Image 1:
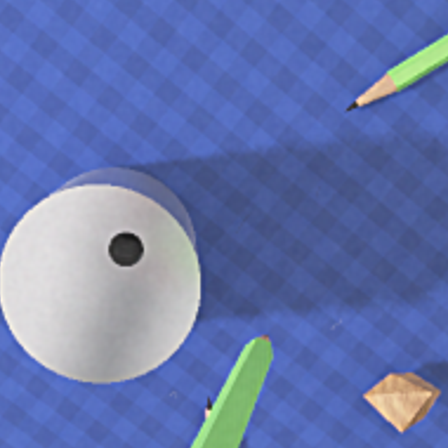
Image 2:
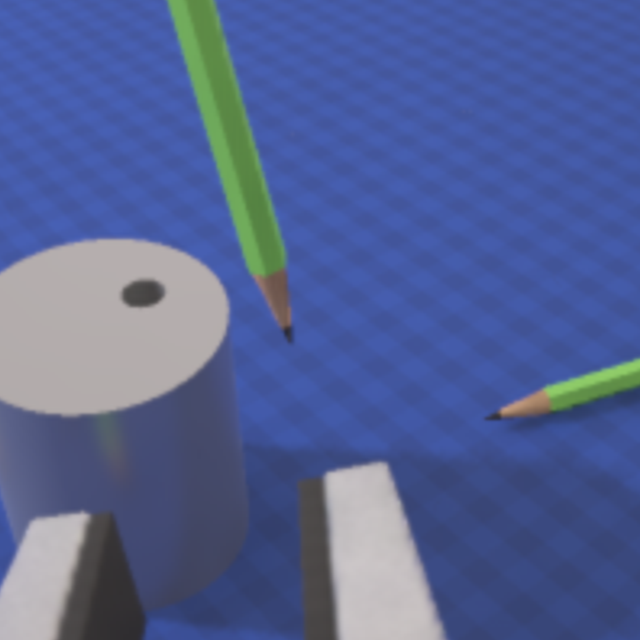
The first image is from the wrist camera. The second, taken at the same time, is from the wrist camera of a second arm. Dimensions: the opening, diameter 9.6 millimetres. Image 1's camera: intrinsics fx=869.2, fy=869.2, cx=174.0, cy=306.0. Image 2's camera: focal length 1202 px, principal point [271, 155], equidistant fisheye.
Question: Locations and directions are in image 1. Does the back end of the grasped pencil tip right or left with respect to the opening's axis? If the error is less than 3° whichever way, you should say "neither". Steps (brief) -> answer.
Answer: Leading end at [266, 335]
50 mm back along its center line: [242, 388]
If it were straight, that would be at [290, 397]
The difference has a component of 47.6 px left
At about 4.72 px/mm, that's 47.6 / 4.72 = 10.1 mm
Its back end leans asin(10.1 / 50) = 12° that way, so its leading end points right
Final answer: Left
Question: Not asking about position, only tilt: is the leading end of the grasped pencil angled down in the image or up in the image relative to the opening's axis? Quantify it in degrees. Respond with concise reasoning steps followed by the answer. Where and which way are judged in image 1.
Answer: Leading end at [266, 335]
50 mm back along its center line: [242, 388]
If it were straight, that would be at [290, 397]
The difference has a component of 7.2 px up in the image
At about 4.49 px/mm, that's 7.2 / 4.49 = 1.6 mm
Its back end leans asin(1.6 / 50) = 2° that way, so its leading end points down in the image
Final answer: 2° down
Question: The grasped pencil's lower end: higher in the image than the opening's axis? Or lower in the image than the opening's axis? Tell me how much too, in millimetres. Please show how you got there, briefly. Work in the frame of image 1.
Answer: Leading end at [266, 335], opening at [126, 249]
Gap along the axis ≈ 11.2 mm
Pushed straight in, it lands at [262, 325]
Its miss has a component of 75.6 px down in the image
Scale that way ≈ 3.53 px/mm
Offset = 75.6 / 3.53 = 21.4 mm
Final answer: 21.4 mm lower
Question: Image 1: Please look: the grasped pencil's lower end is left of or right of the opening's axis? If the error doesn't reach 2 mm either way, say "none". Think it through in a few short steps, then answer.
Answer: Leading end at [266, 335], opening at [126, 249]
Gap along the axis ≈ 11.2 mm
Pushed straight in, it lands at [262, 325]
Its miss has a component of 136.8 px right
Scale that way ≈ 3.61 px/mm
Offset = 136.8 / 3.61 = 37.9 mm
Final answer: Right
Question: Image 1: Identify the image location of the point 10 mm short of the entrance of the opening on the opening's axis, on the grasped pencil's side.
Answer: [123, 255]
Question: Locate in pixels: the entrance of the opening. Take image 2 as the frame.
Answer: [143, 293]
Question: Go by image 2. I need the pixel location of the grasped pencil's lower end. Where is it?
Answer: [291, 342]
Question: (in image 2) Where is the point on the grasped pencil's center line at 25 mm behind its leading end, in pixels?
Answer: [257, 227]
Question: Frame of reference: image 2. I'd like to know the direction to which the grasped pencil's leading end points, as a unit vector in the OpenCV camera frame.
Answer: [0.24, 0.87, 0.44]
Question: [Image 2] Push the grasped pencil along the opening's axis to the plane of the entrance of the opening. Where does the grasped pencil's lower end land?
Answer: [293, 387]
